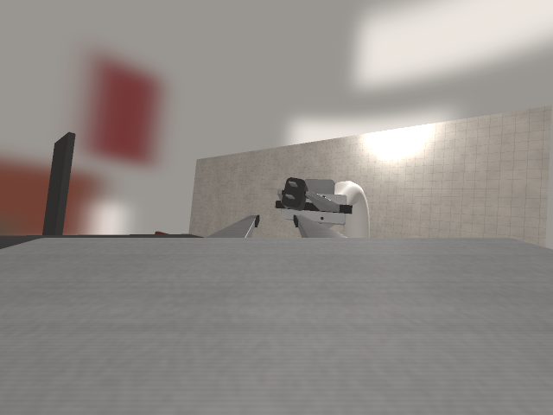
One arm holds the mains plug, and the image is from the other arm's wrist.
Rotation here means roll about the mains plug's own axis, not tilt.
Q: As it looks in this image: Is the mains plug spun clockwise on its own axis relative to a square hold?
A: Yes

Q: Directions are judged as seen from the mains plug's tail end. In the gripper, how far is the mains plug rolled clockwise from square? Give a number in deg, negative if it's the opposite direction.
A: -7
